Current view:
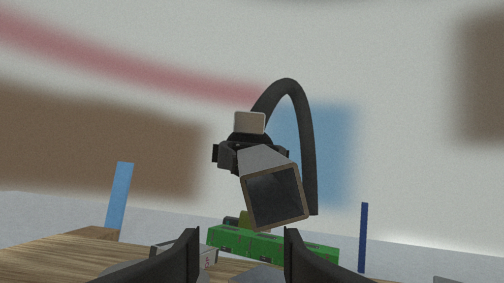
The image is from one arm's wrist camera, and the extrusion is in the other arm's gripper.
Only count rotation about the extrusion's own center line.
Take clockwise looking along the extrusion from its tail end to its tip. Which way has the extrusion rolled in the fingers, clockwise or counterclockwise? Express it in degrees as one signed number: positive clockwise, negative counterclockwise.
19

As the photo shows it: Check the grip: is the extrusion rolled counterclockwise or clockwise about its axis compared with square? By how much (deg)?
19° counterclockwise

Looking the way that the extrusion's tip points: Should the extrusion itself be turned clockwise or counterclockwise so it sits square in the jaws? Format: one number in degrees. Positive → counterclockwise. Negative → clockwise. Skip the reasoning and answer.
19
